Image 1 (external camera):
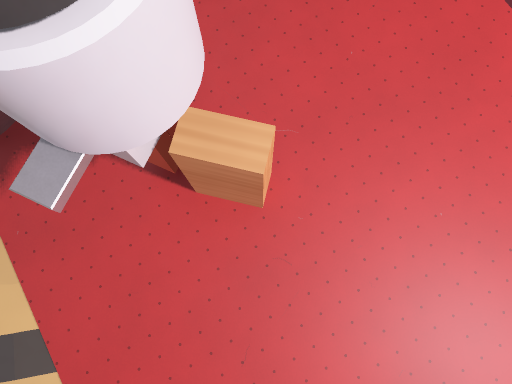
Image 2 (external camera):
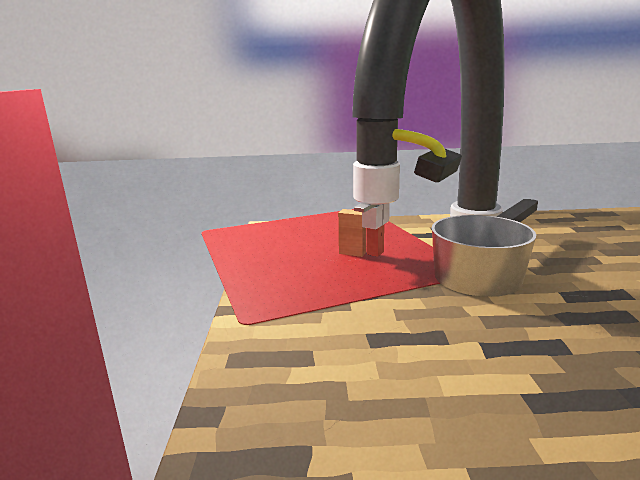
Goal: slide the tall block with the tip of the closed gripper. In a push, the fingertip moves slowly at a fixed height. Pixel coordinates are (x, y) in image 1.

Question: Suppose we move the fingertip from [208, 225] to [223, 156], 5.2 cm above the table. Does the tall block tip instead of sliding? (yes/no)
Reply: yes
